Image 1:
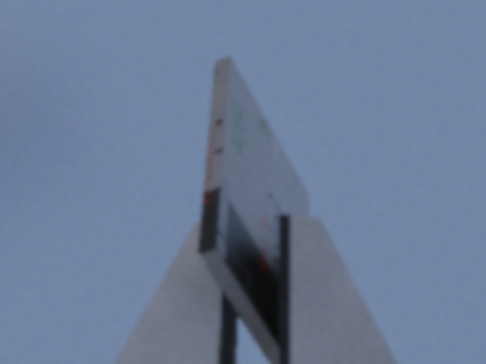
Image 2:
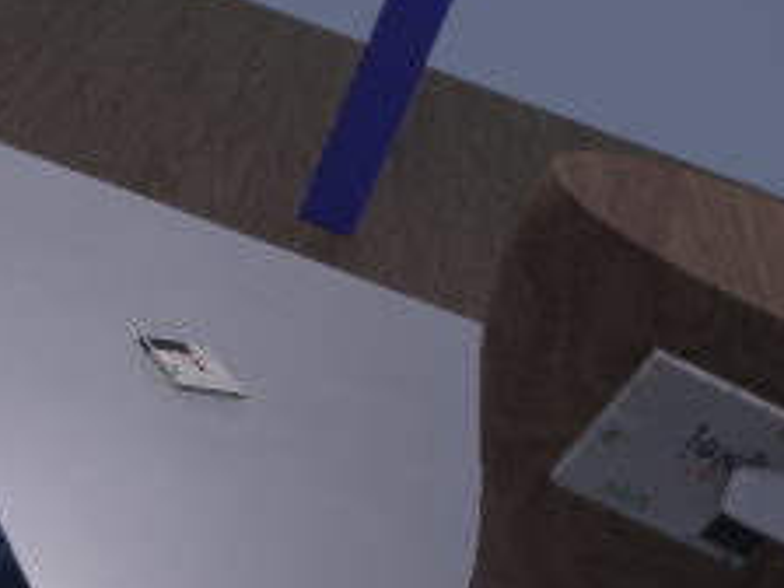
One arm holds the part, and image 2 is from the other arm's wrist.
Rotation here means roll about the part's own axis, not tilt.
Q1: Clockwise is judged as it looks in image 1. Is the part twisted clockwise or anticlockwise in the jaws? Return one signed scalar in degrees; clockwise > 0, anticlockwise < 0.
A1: -21.9
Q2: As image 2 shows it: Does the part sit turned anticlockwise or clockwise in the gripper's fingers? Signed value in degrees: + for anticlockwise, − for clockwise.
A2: -21.9
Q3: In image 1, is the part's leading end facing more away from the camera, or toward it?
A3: Away
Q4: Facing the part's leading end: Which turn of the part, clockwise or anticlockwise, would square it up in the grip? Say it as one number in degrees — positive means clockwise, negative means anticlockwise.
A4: -21.9
